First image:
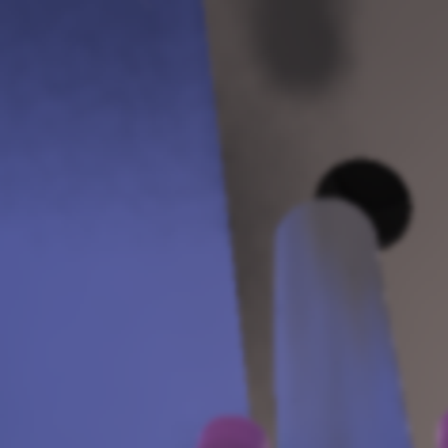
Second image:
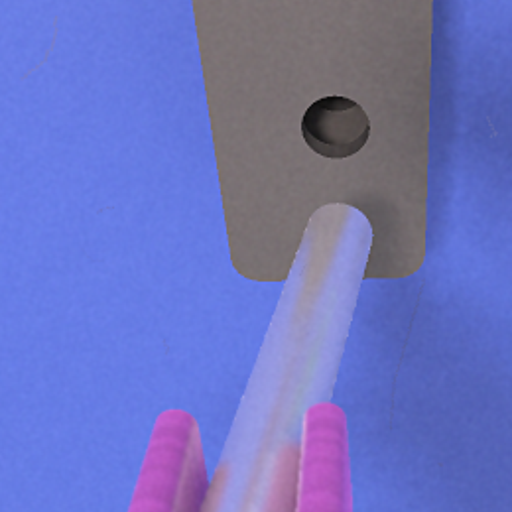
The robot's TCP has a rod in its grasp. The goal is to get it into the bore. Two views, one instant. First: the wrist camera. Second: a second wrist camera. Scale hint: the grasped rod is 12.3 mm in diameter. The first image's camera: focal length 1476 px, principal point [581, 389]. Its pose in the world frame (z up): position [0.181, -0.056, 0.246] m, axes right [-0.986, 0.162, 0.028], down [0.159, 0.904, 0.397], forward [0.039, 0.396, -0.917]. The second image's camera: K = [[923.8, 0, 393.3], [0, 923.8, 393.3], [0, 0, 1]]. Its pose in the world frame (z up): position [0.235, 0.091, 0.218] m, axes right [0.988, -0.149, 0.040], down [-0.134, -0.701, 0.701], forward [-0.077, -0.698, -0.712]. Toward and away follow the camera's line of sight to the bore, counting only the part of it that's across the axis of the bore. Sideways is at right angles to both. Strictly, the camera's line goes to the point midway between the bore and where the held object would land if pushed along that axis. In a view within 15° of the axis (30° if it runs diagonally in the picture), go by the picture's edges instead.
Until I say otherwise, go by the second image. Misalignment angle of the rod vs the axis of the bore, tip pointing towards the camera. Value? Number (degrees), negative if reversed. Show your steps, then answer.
Tip at [339, 233]
50 mm back along its center line: [283, 409]
If it were straight, that would be at [339, 429]
The difference has a component of 16.0 px nearer to the camera
At about 4.77 px/mm, that's 16.0 / 4.77 = 3.4 mm
Its tail end leans asin(3.4 / 50) = 4° that way, so its tip points further from the camera
Answer: -4

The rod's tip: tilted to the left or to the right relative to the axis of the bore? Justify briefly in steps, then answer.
Tip at [339, 233]
50 mm back along its center line: [283, 409]
If it were straight, that would be at [339, 429]
The difference has a component of 55.3 px to the left
At about 6.9 px/mm, that's 55.3 / 6.9 = 8.0 mm
Its tail end leans asin(8.0 / 50) = 9° that way, so its tip points to the right
Answer: right

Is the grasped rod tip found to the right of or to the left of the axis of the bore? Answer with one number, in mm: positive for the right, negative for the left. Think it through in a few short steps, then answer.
Tip at [339, 233], bore at [335, 128]
Gap along the axis ≈ 31.5 mm
Pushed straight in, it lands at [340, 146]
Its miss has a component of 4.7 px to the right
Scale that way ≈ 4.82 px/mm
Offset = 4.7 / 4.82 = 1.0 mm
Answer: 1.0

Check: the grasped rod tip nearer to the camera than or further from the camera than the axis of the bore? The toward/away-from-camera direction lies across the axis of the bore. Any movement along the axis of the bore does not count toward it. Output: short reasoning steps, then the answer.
The second image: tip at [339, 233], bore at [335, 128]
The first image: tip at [326, 246], bore at [363, 206]
Let g be the gap along the axis, d the offset away from the second image's camera, and s the offset to the right in the second image
s ≈ 1.0 mm
In the second image it looks 18.7 mm out along the axis: 0.48 g + 0.88 d = 18.7
In the first image it looks 6.1 mm out along the axis: 0.3 g - 0.89 d + 0.34 s = 6.1
Solving: g = 31.4 mm, d = 4.1 mm
Answer: further
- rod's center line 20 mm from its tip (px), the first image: [332, 314]
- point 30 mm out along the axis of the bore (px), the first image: [336, 275]
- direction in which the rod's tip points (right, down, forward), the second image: [0.12, -0.64, 0.76]
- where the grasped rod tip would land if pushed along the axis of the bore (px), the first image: [355, 177]

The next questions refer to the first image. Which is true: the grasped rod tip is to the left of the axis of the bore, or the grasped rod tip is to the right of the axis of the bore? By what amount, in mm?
2.5 mm left
